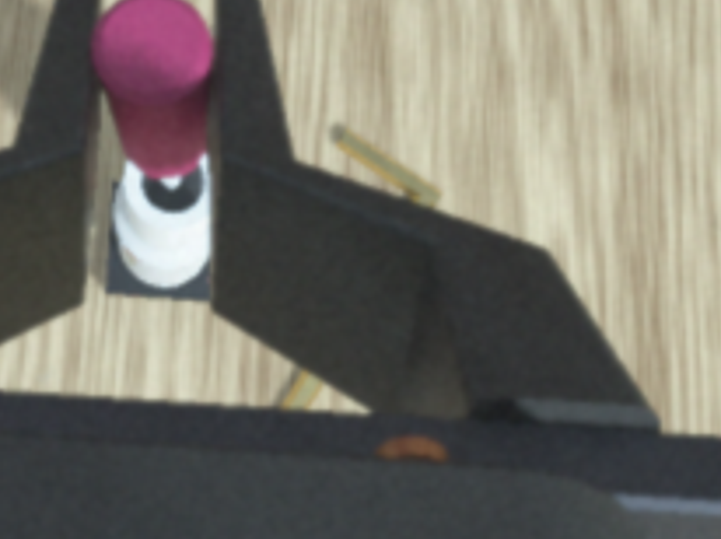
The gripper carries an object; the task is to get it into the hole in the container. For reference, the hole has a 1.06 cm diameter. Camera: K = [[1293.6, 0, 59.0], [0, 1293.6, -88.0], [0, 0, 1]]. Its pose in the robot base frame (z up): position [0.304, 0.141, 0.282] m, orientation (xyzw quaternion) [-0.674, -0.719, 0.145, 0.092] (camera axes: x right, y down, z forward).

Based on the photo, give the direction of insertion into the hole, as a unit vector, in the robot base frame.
[0.00, 0.00, -1.00]
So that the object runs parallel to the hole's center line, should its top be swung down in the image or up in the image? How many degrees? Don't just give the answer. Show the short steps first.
Leading end at (171,181)
50 mm back along its center line: (161,115)
If it were straight, that would be at (179,124)
The difference has a component of 9.0 px up in the image
At about 8.43 px/mm, that's 9.0 / 8.43 = 1.1 mm
Its top leans asin(1.1 / 50) = 1° that way, so its leading end points down in the image
So: 1 degree down
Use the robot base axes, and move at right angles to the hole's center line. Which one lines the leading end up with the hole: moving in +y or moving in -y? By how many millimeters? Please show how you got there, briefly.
Move right ≈ 0.4 mm, along [-0.08, 1.00, 0.00]
Move down in the image ≈ -1.4 mm, along [1.00, 0.08, 0.00]
y: 0.4 × 1.0 + -1.4 × 0.08 = 0.3 mm
So: 0.3 mm +y
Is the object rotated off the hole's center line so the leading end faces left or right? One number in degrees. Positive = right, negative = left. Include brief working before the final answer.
Leading end at (171,181)
50 mm back along its center line: (161,115)
If it were straight, that would be at (179,124)
The difference has a component of 17.7 px left
At about 8.48 px/mm, that's 17.7 / 8.48 = 2.1 mm
Its top leans asin(2.1 / 50) = 2° that way, so its leading end points right
So: 2
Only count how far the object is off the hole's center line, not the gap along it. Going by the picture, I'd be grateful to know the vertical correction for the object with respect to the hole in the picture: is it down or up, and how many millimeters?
Up, 1.4 mm
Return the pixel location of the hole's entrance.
(172,180)
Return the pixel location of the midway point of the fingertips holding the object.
(156,58)
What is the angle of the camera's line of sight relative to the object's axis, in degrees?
9
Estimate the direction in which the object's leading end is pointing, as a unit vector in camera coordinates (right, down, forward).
[0.10, 0.35, 0.93]
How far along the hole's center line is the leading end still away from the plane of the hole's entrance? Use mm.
Hard to tell when looking along the axis: probably 4 to 26 mm. A side view would help.
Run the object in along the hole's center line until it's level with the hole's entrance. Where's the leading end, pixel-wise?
(170,189)
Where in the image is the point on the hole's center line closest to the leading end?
(173,172)
